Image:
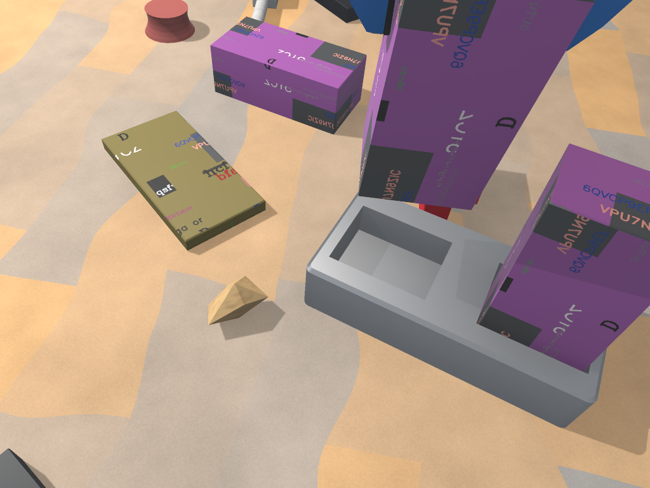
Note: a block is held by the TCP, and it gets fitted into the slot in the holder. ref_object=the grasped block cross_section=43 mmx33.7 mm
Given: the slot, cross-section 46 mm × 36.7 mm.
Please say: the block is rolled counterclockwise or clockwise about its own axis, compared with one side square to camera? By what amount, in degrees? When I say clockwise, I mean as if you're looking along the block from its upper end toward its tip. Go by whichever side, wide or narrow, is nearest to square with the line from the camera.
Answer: Counterclockwise, 15°

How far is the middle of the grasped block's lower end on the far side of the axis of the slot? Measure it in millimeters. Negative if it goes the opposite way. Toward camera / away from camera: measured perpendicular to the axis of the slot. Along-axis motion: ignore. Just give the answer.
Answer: 4.3

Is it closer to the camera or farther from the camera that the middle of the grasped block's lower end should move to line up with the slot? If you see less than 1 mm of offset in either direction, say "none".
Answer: Closer

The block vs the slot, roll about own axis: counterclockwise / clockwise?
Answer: Counterclockwise

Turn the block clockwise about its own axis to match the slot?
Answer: Yes

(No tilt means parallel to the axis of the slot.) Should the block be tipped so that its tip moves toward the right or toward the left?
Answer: Its tip should move toward the right.

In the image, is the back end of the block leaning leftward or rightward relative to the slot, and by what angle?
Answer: Rightward, 3°

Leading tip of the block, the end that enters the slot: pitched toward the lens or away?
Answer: Away

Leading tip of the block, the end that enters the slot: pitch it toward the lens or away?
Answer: Toward the lens
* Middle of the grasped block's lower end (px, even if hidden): [415, 168]
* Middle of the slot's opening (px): [391, 249]
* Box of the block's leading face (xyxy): [359, 129, 469, 209]
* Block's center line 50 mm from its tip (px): [452, 69]
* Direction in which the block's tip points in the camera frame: [-0.08, 0.48, 0.87]
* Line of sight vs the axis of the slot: 40°
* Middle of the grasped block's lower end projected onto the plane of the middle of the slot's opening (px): [394, 243]
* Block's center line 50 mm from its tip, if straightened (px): [446, 51]
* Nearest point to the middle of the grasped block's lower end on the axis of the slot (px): [411, 175]
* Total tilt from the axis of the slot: 10°
